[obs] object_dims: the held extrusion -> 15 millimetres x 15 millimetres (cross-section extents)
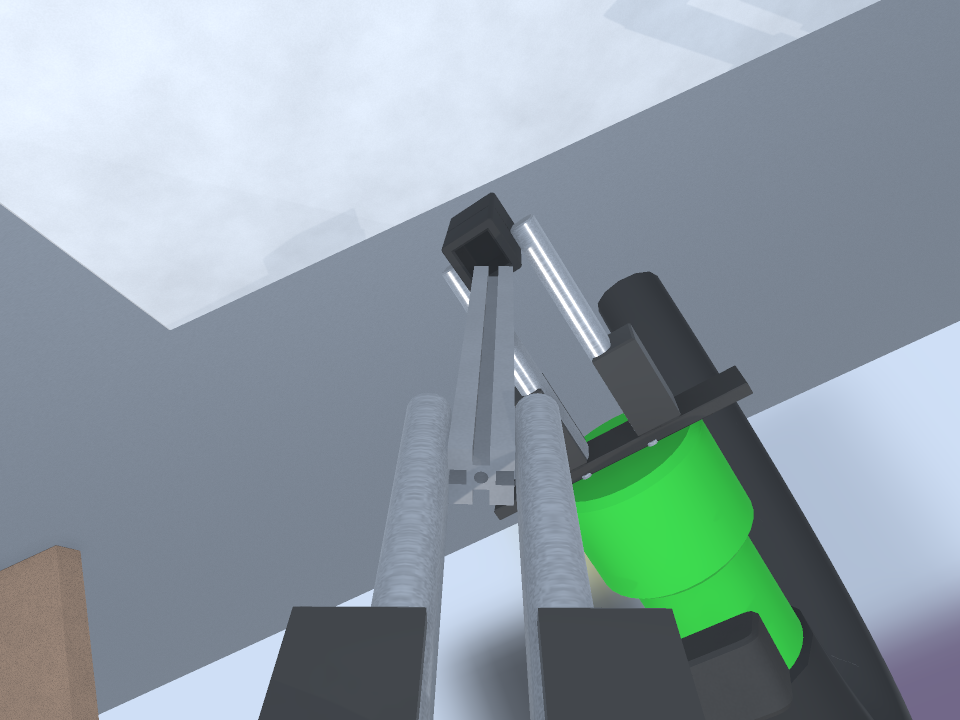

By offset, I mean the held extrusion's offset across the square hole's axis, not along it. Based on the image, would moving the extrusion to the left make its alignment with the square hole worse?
No

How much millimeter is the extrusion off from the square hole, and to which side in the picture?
5.6 mm to the right

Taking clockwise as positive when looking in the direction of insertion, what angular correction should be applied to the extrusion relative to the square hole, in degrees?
-34°

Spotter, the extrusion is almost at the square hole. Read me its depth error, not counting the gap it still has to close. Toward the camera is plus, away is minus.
-7.2 mm
